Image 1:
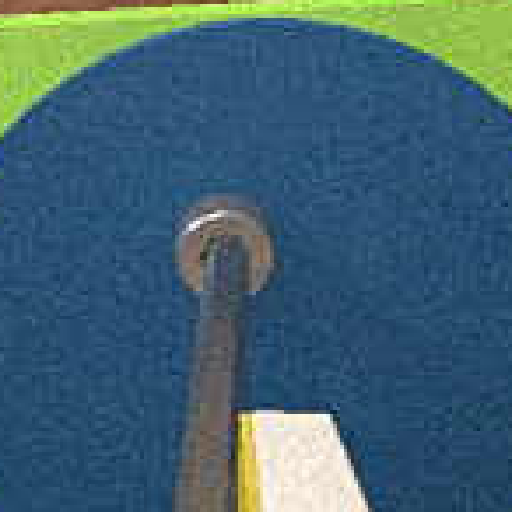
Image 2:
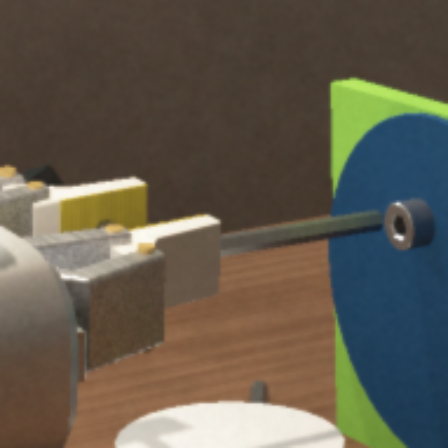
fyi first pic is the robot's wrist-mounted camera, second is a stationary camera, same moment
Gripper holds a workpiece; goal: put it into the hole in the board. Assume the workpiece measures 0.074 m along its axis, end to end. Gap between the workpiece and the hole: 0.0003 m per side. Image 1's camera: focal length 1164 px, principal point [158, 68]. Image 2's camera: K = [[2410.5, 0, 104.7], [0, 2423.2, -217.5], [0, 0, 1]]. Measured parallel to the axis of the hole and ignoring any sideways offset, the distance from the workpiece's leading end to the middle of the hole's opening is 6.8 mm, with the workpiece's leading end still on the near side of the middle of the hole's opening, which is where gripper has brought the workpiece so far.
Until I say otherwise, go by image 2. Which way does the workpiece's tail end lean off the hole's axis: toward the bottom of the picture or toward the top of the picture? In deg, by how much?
up, 1 degree
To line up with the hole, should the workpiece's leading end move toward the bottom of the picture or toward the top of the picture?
down
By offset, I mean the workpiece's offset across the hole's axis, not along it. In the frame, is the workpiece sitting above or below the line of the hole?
Above
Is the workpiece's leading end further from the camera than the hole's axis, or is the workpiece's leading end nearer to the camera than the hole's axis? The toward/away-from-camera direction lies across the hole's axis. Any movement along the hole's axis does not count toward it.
nearer
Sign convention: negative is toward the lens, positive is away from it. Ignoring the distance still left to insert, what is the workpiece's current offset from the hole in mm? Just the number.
-1
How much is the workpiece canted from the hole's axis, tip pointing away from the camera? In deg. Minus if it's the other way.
-2
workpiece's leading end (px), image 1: [228, 258]
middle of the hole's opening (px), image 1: [225, 259]
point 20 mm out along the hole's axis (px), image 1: [227, 326]
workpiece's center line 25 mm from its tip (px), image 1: [221, 348]
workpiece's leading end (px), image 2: [379, 220]
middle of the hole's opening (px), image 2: [398, 226]
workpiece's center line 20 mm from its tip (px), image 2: [317, 230]
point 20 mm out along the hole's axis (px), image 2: [338, 238]
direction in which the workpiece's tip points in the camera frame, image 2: [0.88, -0.05, 0.47]
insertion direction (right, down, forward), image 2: [0.86, -0.06, 0.50]
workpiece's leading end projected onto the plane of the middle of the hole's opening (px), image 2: [398, 216]
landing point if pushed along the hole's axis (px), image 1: [227, 238]
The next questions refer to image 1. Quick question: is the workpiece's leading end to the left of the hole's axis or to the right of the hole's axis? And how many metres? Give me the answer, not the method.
0.000 m
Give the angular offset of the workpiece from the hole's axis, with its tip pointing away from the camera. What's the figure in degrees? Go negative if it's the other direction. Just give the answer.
1
